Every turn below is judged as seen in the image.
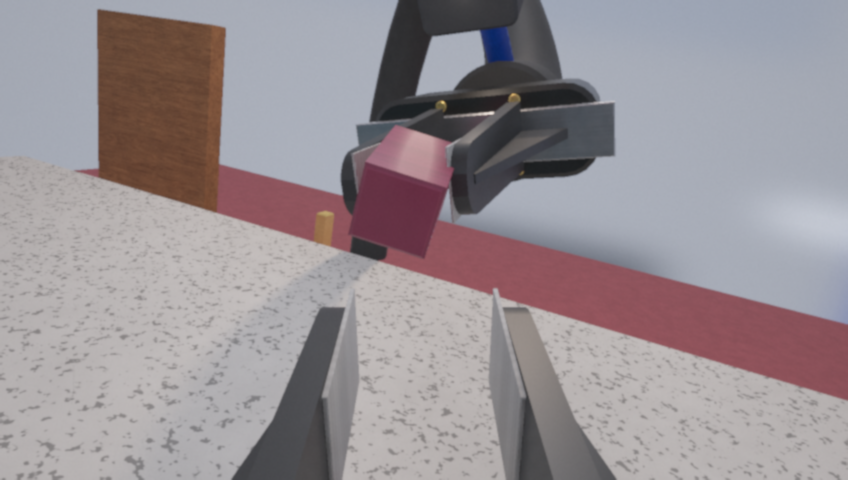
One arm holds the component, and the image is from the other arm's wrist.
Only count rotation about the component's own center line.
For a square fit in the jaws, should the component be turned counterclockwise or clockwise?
Counterclockwise

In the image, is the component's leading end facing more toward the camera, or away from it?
Toward
